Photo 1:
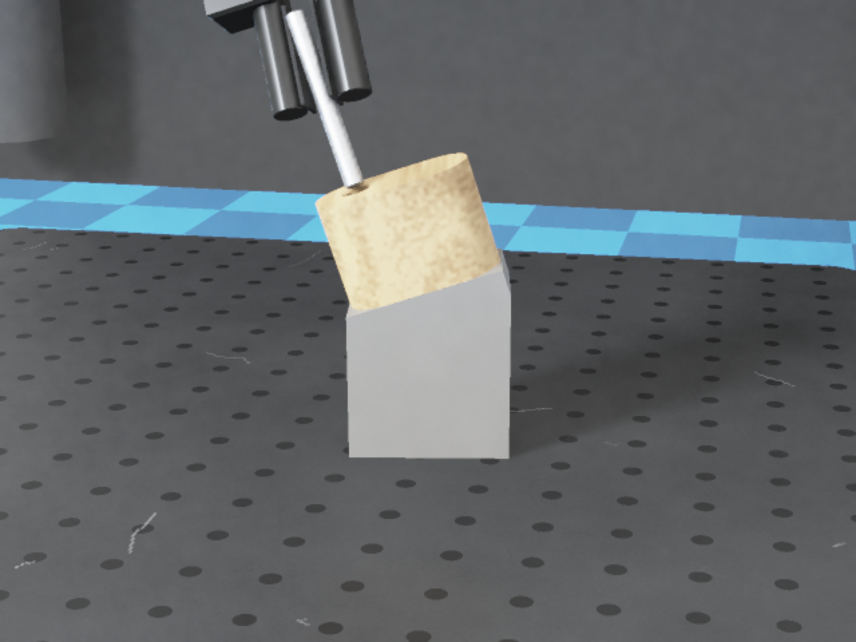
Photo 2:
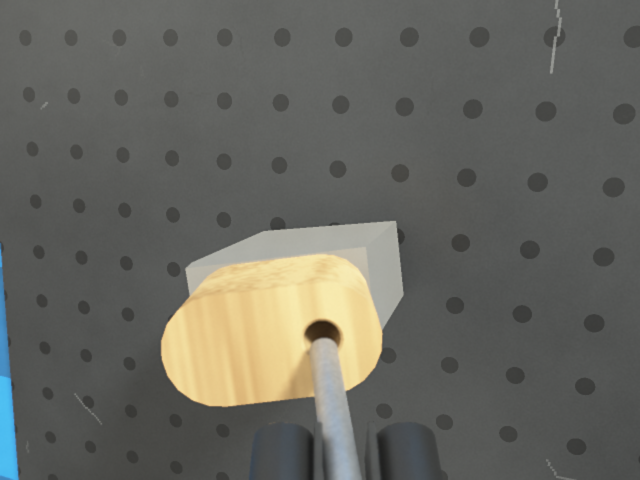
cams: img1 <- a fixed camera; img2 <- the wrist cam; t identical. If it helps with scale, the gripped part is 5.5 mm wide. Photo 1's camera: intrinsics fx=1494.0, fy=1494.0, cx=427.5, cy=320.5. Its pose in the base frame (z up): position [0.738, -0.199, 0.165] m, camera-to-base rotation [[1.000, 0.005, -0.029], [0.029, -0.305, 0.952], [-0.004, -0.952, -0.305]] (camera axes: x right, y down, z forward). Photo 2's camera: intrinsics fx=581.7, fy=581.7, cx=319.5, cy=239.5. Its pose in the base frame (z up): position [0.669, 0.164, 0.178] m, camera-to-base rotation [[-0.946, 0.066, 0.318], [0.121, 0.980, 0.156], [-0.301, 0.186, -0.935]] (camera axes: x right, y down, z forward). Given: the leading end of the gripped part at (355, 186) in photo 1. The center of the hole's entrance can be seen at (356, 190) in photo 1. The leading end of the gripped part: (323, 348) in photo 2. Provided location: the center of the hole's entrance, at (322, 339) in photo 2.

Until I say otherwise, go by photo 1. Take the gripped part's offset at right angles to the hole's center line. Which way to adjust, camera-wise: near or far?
Near.
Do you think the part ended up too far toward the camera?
No
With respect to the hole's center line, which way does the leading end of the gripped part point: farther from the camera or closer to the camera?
Closer
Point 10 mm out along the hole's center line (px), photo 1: (344, 156)
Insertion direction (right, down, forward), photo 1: [0.31, 0.91, 0.28]
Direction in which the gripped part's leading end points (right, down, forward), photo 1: [0.33, 0.94, -0.03]
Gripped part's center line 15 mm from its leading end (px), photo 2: (331, 401)
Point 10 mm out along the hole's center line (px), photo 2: (322, 357)
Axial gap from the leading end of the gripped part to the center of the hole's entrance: 1 mm
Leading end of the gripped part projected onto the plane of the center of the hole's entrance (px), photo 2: (323, 346)
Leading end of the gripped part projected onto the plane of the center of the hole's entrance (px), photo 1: (356, 189)
